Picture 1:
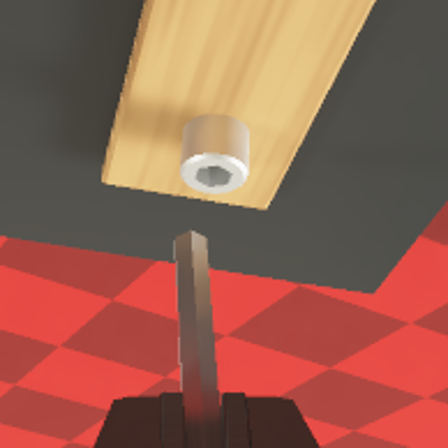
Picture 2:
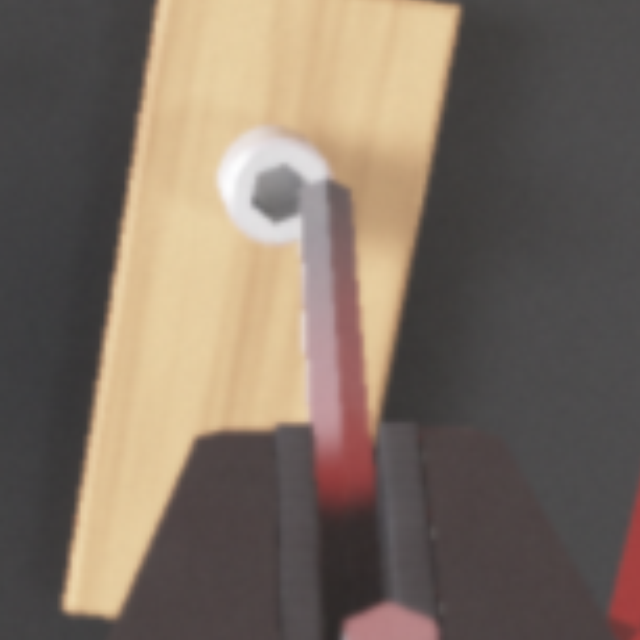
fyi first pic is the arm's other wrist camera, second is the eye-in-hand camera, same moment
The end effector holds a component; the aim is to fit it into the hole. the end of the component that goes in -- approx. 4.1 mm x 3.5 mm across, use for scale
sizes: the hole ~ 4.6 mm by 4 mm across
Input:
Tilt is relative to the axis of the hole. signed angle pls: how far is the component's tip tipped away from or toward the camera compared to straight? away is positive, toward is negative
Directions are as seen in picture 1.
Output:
+24°
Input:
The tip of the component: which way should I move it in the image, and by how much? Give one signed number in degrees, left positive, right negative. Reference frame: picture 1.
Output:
-5°
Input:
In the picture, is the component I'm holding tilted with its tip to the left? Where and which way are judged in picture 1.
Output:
Yes
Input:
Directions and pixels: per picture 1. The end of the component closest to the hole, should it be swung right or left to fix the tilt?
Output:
It should be swung right.
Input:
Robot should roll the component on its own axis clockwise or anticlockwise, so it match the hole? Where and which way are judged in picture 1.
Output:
clockwise
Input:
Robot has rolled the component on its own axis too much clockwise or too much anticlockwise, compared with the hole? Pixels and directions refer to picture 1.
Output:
anticlockwise
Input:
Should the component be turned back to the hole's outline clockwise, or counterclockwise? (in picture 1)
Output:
clockwise
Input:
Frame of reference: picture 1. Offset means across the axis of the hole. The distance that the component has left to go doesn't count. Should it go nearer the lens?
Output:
Yes
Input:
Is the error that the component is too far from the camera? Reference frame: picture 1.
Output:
Yes
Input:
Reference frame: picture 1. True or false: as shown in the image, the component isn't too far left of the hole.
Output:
False
